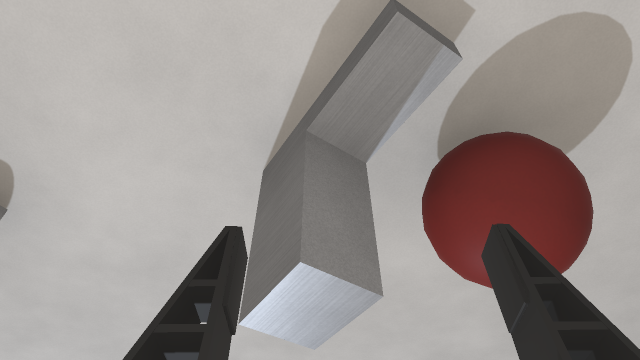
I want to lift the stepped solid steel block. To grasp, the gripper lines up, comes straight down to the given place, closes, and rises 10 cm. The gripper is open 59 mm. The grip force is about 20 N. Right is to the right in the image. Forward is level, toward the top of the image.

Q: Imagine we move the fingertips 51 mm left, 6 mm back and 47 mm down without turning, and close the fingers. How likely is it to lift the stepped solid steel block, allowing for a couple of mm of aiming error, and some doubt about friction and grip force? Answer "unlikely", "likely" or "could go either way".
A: unlikely

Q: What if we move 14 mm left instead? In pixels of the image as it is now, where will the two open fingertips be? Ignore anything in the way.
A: (188, 242) and (428, 240)

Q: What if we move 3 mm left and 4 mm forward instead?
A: (228, 230) and (475, 228)
